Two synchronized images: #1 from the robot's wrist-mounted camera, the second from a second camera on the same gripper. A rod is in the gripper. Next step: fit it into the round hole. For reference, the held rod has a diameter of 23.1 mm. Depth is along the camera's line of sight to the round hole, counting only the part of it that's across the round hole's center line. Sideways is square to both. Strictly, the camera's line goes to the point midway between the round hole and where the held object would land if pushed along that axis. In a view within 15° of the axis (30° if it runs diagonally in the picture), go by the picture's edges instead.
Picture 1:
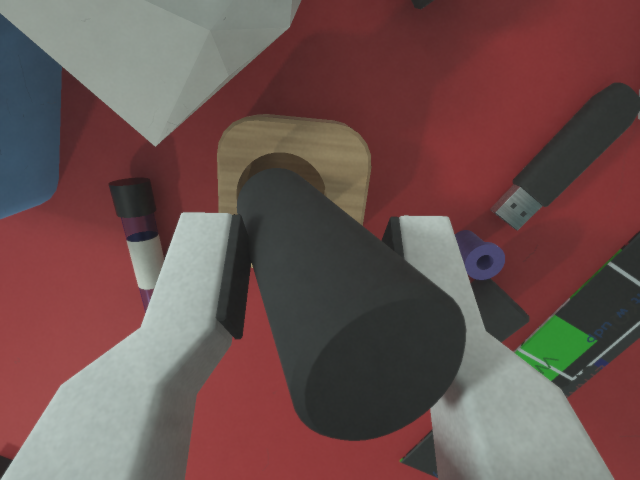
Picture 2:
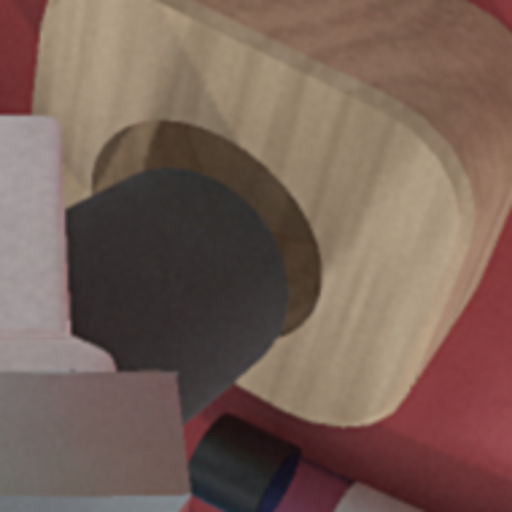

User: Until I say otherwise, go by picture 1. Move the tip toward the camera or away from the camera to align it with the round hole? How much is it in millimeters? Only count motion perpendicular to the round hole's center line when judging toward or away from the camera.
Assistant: Toward, 1.6 mm
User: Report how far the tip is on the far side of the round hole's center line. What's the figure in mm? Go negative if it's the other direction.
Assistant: 1.6
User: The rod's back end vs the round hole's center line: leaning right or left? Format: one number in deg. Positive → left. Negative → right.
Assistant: -16
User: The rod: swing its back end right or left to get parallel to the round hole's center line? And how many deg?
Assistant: Left, 16°
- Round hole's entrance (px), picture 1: (281, 198)
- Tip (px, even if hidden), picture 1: (275, 205)
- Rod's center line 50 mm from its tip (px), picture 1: (333, 290)
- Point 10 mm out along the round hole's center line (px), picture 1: (278, 208)
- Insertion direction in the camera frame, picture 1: [-0.01, -0.39, 0.92]
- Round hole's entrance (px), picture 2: (201, 236)
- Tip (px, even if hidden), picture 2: (188, 272)
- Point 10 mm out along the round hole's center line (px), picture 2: (147, 291)
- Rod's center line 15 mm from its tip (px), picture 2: (109, 324)
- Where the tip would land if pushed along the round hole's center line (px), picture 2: (210, 250)
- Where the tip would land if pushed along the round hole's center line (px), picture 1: (277, 202)
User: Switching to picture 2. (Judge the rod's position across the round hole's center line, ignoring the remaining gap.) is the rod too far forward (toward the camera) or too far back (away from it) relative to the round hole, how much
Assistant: too far back, 0.7 mm
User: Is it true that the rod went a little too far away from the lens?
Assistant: Yes
